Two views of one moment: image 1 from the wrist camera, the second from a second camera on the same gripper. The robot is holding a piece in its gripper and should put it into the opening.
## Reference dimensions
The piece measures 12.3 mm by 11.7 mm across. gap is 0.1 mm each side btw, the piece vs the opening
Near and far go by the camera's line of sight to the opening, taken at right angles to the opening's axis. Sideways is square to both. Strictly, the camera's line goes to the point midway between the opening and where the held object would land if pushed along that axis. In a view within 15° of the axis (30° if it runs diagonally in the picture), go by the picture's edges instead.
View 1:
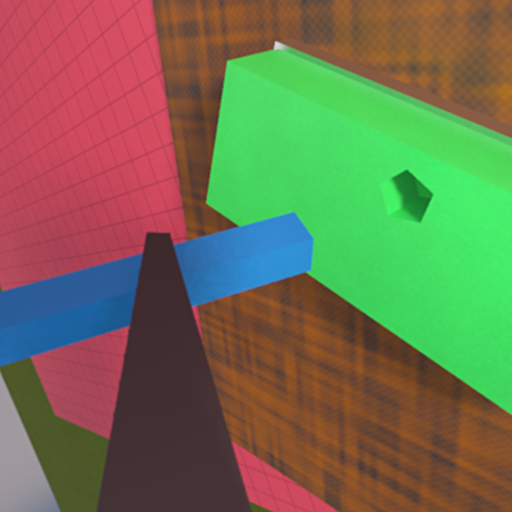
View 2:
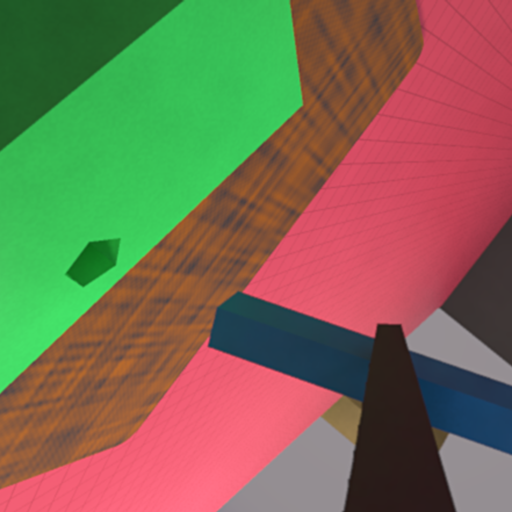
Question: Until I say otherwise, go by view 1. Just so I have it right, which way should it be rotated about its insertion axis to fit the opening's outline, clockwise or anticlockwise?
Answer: Clockwise
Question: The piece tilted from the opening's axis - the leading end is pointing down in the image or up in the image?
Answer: down
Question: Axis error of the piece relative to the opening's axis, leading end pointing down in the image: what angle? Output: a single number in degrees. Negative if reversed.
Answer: +13
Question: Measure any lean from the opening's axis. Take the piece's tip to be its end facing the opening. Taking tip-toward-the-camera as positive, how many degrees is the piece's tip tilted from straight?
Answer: 16 degrees
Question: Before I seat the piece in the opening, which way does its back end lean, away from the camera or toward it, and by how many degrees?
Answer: Away from the camera, by 16 degrees.
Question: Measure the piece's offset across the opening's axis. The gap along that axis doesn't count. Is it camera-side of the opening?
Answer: No.
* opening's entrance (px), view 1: (405, 197)
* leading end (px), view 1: (298, 242)
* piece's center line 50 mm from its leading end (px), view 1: (58, 311)
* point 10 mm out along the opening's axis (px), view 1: (381, 211)
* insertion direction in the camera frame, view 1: [0.75, -0.36, 0.56]
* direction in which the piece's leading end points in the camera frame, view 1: [0.93, -0.25, 0.28]
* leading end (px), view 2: (225, 322)
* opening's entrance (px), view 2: (95, 261)
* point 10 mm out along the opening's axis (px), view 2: (133, 293)
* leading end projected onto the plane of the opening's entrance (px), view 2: (112, 228)
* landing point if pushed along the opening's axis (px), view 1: (373, 198)
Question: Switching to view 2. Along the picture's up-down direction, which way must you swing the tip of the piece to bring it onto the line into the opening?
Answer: Upward
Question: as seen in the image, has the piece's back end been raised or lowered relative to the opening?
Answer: it's been raised.
